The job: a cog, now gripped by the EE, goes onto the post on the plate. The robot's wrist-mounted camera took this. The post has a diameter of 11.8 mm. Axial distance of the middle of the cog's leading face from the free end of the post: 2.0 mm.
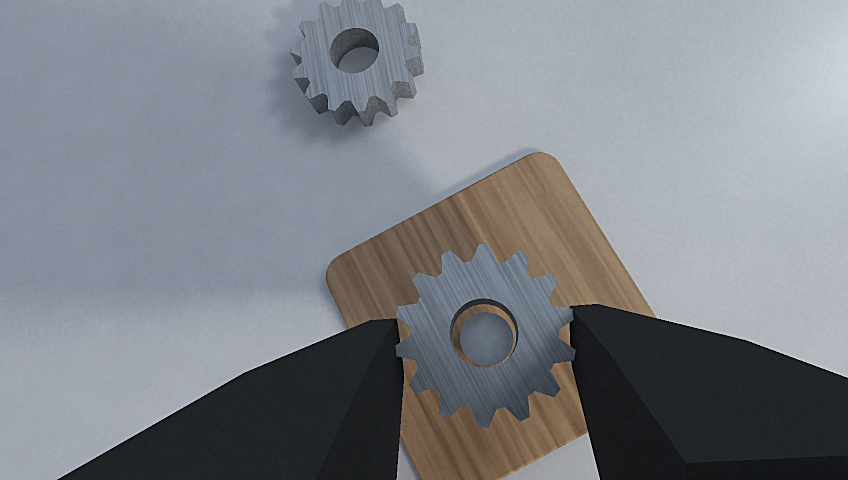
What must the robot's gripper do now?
It's lined up and straight, so push it straight on.

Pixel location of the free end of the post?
[486, 338]

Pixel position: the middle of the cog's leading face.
[484, 335]

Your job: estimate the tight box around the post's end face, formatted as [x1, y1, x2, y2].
[460, 312, 513, 365]

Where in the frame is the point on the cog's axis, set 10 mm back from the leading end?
[483, 332]

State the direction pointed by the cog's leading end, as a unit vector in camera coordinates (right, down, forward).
[0.11, 0.23, 0.97]

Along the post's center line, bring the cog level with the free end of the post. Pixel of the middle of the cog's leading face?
[484, 336]
